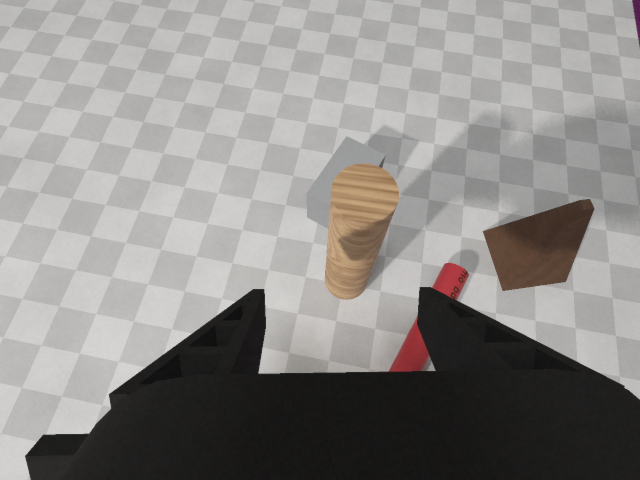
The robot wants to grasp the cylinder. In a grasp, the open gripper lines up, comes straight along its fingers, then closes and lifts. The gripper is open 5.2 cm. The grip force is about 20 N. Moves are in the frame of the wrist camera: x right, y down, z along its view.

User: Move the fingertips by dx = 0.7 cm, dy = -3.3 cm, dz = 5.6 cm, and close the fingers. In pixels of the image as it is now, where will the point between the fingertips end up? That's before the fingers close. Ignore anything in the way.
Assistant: [351, 217]

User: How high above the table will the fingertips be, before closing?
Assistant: 6.9 cm

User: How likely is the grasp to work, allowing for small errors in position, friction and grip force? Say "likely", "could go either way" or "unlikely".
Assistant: likely

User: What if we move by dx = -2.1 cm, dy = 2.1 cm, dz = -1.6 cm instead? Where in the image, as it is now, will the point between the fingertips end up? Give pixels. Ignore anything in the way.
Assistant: [275, 385]

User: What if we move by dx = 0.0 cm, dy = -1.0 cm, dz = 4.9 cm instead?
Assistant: [336, 267]

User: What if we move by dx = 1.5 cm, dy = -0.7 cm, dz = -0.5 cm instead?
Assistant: [387, 288]

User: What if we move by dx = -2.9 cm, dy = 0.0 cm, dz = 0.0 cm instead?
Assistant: [257, 307]
